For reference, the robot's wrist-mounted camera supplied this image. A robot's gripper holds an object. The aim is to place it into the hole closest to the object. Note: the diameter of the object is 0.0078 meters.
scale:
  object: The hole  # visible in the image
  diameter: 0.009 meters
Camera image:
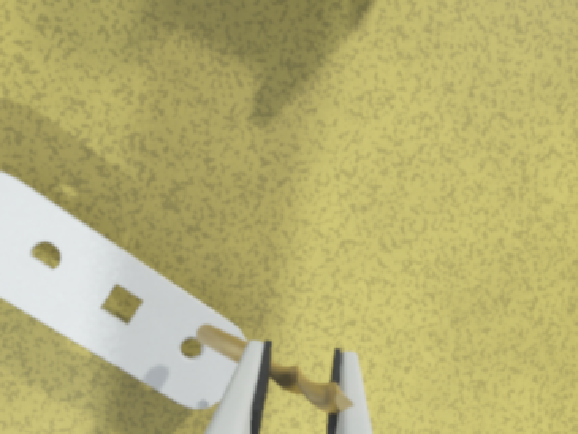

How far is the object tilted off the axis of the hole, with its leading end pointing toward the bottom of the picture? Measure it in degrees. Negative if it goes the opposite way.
-3
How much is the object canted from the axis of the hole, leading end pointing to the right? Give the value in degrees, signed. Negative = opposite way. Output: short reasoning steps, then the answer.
Leading end at [205, 333]
50 mm back along its center line: [262, 362]
If it were straight, that would be at [213, 358]
The difference has a component of 49.1 px to the right
At about 3.39 px/mm, that's 49.1 / 3.39 = 14.5 mm
Its rear end leans asin(14.5 / 50) = 17° that way, so its leading end points to the left
Answer: -17
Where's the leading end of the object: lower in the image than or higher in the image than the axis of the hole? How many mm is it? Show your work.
Leading end at [205, 333], hole at [191, 349]
Gap along the axis ≈ 19.9 mm
Pushed straight in, it lands at [203, 327]
Its miss has a component of 21.6 px toward the top of the picture
Scale that way ≈ 2.46 px/mm
Offset = 21.6 / 2.46 = 8.8 mm
Answer: 8.8 mm higher
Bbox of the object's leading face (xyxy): [197, 325, 213, 342]
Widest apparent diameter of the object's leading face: 17 px
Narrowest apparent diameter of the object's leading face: 16 px
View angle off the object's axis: 22°
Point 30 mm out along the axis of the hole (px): [193, 362]
